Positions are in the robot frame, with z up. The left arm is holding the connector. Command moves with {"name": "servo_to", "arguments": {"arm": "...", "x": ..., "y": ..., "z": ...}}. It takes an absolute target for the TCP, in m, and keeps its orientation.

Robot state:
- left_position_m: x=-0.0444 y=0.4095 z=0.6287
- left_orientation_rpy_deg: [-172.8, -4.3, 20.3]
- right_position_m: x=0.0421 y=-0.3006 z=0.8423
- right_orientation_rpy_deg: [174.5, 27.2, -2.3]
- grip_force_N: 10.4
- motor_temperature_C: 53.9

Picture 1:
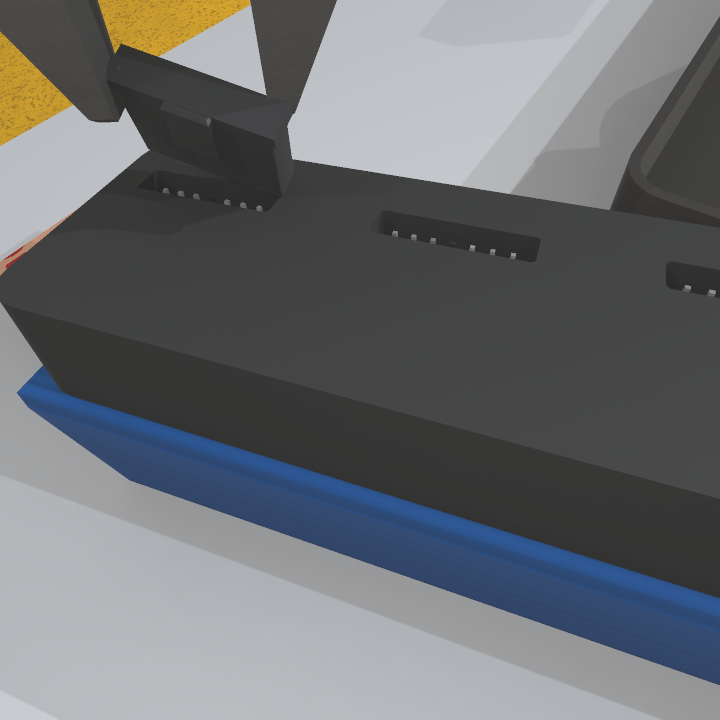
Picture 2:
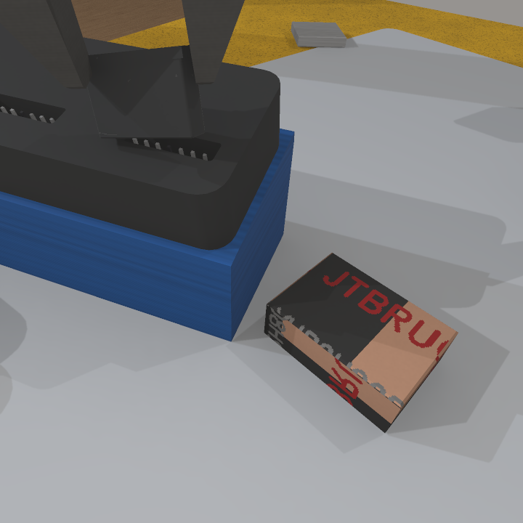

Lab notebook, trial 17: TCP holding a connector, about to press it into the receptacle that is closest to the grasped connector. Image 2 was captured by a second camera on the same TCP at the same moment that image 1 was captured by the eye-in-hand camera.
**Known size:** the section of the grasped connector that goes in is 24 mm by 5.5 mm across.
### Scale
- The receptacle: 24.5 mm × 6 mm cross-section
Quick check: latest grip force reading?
10.4 N

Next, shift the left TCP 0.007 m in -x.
{"name": "servo_to", "arguments": {"arm": "left", "x": -0.0514, "y": 0.4095, "z": 0.6287}}
